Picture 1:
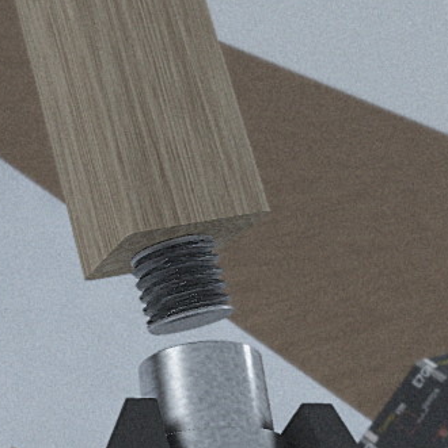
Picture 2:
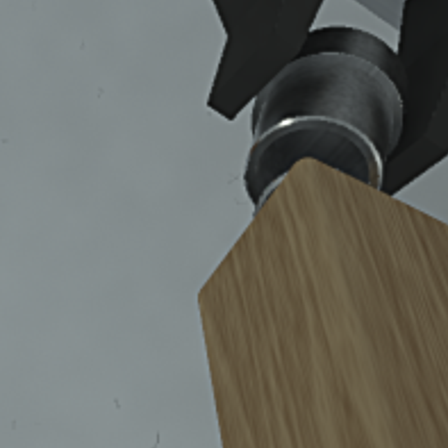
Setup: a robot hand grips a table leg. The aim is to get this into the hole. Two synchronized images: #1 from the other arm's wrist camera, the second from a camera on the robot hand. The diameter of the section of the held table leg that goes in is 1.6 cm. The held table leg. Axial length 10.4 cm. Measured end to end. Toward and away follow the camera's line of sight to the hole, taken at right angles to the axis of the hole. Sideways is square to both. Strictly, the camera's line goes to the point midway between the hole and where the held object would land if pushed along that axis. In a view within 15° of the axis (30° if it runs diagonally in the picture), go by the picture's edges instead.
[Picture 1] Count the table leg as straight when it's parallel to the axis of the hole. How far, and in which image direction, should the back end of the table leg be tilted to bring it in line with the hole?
7° to the right

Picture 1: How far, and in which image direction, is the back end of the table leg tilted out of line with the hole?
7° to the left

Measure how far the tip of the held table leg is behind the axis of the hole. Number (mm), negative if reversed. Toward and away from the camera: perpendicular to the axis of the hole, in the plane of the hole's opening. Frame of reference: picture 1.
0

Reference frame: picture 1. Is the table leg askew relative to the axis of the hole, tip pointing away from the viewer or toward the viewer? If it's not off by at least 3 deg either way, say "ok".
Away

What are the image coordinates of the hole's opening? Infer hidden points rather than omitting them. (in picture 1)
(198, 363)

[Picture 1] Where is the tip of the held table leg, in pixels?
(191, 323)

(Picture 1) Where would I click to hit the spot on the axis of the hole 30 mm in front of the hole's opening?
(178, 221)

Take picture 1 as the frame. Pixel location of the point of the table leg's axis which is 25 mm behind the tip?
(156, 198)

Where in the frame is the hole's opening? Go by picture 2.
(311, 178)

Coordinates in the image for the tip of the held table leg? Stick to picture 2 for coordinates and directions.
(305, 209)

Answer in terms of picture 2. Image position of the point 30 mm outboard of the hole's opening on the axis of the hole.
(280, 300)

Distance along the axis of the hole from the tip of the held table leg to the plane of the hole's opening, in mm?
8 mm

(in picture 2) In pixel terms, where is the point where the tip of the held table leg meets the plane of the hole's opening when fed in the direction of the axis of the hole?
(313, 179)

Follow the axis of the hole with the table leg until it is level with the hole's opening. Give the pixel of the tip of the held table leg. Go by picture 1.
(196, 363)

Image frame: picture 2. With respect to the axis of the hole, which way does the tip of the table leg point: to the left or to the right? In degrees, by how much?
16 deg left

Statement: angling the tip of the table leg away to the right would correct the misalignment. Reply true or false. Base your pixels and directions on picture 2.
true
